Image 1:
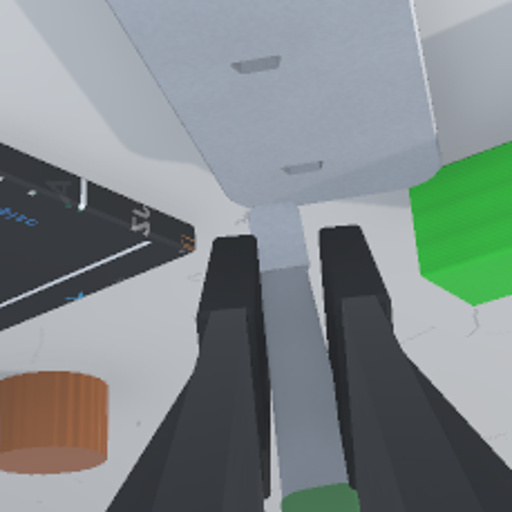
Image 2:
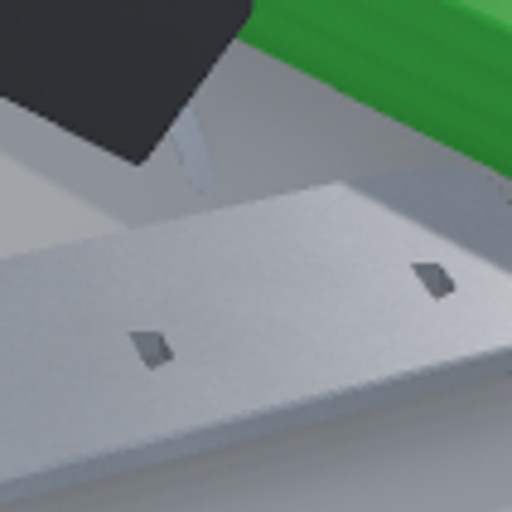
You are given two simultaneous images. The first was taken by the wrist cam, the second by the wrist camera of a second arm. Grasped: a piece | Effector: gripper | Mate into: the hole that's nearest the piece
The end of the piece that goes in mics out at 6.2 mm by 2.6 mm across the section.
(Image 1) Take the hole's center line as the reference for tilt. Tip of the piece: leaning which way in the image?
Left

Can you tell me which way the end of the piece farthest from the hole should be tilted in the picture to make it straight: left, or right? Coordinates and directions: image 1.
Left

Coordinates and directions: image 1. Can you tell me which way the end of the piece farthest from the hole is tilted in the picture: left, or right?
Right

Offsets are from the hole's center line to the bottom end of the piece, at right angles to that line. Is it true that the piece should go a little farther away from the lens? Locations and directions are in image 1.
No

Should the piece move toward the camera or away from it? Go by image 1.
toward

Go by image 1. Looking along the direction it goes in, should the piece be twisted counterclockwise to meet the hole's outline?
Yes.

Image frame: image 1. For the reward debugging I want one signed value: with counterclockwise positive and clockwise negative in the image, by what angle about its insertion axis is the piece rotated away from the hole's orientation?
-10.3°

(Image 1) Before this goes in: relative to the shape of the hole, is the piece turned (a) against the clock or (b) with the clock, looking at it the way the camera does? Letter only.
b

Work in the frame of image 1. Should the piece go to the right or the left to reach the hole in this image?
The left

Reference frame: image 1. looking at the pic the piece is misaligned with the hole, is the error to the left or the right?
to the right

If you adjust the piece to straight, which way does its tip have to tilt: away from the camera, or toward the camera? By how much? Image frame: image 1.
Toward the camera, 14.3 degrees

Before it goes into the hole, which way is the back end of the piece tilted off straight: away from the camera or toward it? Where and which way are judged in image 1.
The back end is tilted 14.3° toward the camera.

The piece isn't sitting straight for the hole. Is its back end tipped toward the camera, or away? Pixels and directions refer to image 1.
Toward
